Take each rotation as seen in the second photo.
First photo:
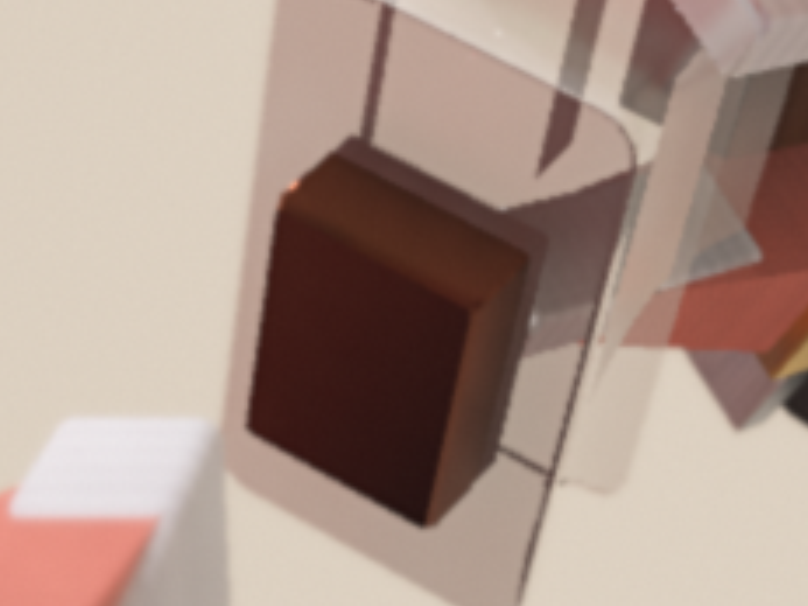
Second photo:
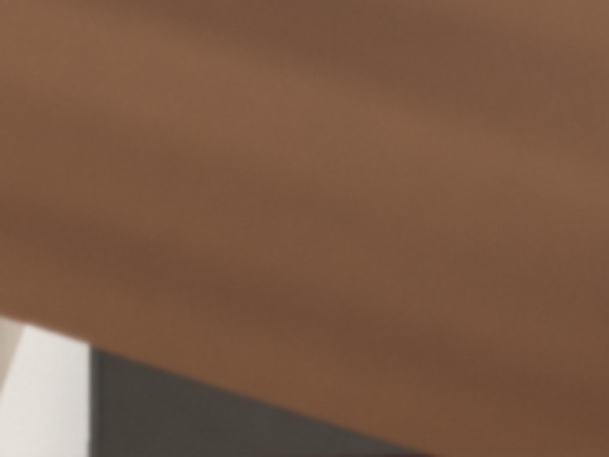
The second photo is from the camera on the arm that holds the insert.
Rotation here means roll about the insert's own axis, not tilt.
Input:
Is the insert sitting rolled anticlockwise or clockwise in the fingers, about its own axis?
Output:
clockwise
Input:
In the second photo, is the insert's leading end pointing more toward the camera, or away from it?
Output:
away
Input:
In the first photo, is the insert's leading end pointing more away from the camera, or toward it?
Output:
toward
